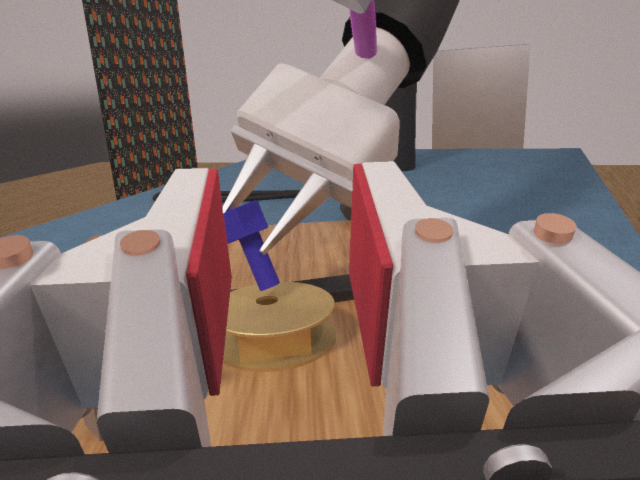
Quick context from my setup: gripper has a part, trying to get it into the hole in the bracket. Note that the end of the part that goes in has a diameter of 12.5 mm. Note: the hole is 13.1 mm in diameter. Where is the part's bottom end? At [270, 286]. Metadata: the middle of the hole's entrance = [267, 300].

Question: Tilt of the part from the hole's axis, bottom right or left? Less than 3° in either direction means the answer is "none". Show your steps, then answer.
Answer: Bottom at [270, 286]
30 mm back along its center line: [249, 238]
If it were straight, that would be at [265, 236]
The difference has a component of 16.1 px left
At about 1.8 px/mm, that's 16.1 / 1.8 = 8.9 mm
Its tail end leans asin(8.9 / 30) = 17° that way, so its bottom points right
Answer: Right

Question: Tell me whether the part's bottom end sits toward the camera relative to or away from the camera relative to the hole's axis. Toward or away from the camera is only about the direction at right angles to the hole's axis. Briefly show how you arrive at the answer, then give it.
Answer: Bottom at [270, 286], hole at [267, 300]
Gap along the axis ≈ 6.6 mm
Pushed straight in, it lands at [270, 297]
Its miss has a component of 2.4 px away from the camera
Scale that way ≈ 0.69 px/mm
Offset = 2.4 / 0.69 = 3.5 mm
Answer: Away

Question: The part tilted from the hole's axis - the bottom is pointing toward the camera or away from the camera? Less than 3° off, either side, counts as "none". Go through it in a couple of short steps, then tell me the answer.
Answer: If it were straight, the part would be seen about 68° from end-on
It's seen about 84° from end-on
Its tail end leans 84 - 68 = 16° away from the camera, so its bottom points toward the camera
Answer: Toward
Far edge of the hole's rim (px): [266, 295]
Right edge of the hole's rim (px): [278, 299]
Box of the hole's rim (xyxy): [255, 295, 278, 305]
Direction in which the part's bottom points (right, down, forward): [0.37, 0.92, 0.07]
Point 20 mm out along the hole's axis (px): [264, 267]
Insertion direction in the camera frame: [0.05, 0.95, 0.30]
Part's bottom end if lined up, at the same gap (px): [266, 289]
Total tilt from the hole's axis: 23°
